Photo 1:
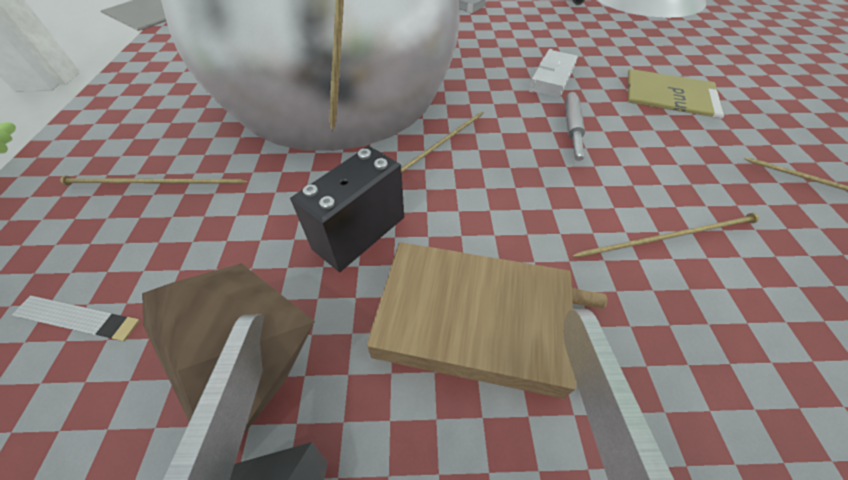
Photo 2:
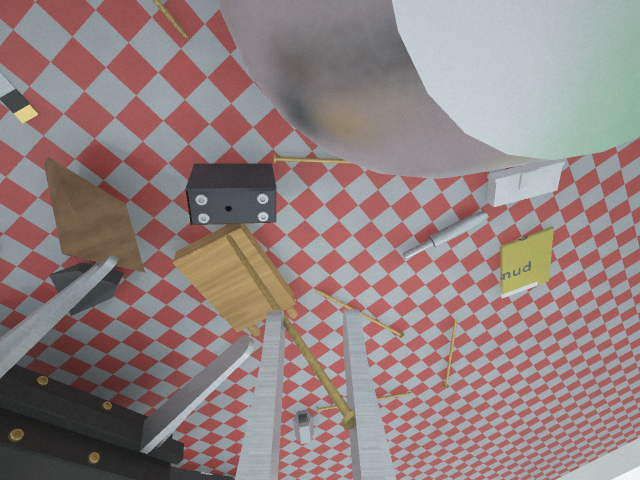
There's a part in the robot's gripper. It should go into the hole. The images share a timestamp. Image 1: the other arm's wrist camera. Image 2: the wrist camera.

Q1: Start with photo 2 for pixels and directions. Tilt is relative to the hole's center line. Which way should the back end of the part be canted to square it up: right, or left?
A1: It should be canted left.

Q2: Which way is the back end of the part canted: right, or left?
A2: It's canted right.

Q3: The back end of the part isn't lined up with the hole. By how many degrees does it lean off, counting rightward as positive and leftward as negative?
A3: +19°
